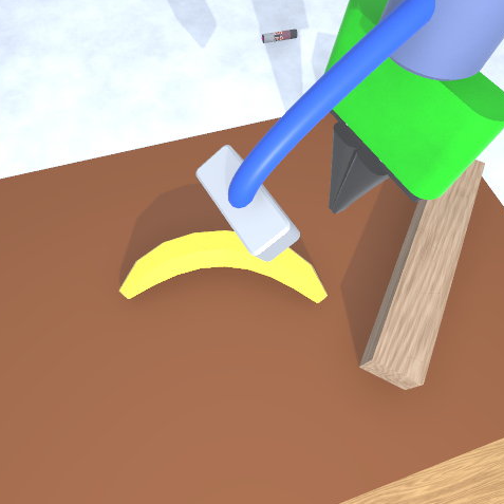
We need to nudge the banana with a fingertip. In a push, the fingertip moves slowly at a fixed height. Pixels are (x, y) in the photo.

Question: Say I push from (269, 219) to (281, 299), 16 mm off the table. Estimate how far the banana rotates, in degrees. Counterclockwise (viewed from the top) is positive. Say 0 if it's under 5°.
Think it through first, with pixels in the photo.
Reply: In the photo, it goes mostly down.
The center of mass is at (224, 258).
The push's line passes right of the center of mass.
Pushing down, right of the center of mass, turns it clockwise.
Answer: -33
